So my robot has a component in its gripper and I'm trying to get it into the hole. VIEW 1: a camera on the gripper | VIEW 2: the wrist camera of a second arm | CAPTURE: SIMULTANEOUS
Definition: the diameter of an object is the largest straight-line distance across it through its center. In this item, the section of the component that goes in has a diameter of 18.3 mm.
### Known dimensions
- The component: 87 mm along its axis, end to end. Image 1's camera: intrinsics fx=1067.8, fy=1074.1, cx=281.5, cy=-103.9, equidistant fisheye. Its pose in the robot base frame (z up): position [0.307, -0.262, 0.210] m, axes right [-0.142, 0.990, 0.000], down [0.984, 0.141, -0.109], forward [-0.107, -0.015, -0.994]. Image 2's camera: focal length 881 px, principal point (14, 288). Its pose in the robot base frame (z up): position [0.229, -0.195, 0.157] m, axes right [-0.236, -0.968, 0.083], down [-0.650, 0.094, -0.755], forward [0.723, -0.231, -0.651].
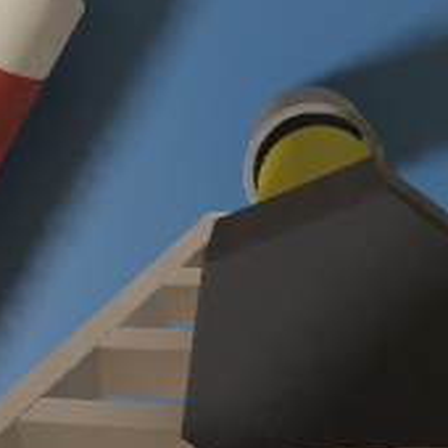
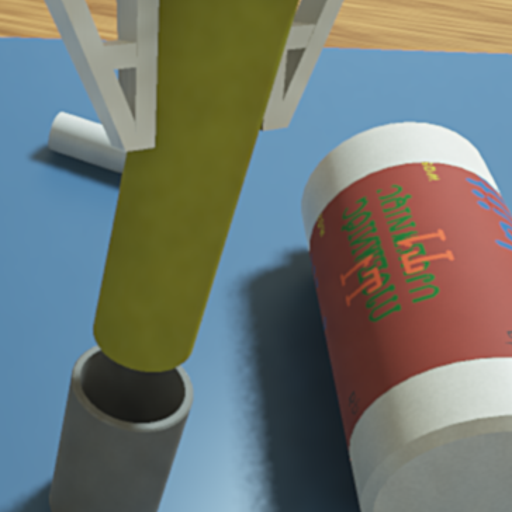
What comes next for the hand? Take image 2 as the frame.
It's lined up and straight, so push it straight in.
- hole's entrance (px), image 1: (315, 173)
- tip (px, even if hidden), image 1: (319, 184)
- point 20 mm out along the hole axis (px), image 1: (319, 194)
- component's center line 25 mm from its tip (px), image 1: (325, 214)
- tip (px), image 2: (141, 342)
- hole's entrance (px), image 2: (132, 382)
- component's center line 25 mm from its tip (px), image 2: (168, 232)
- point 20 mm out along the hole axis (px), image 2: (152, 303)
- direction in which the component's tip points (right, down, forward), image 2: [-0.08, 0.75, 0.65]
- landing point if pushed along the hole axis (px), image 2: (131, 383)
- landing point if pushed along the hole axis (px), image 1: (316, 173)
